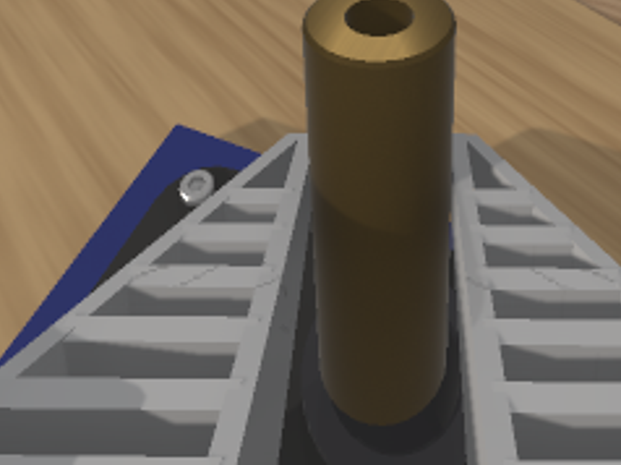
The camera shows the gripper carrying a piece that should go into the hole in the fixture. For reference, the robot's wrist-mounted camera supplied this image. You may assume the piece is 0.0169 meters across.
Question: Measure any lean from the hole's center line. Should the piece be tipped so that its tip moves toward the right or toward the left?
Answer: Its tip should move toward the left.

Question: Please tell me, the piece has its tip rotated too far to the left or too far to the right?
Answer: Too far to the right.

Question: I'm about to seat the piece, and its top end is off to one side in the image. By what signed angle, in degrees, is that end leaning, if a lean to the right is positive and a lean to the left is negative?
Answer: -4°

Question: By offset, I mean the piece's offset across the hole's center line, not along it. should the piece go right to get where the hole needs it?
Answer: yes

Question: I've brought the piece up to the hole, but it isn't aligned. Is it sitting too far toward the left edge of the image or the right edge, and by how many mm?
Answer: The left edge, 1.9 mm

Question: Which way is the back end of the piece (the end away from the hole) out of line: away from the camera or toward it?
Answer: Away from the camera
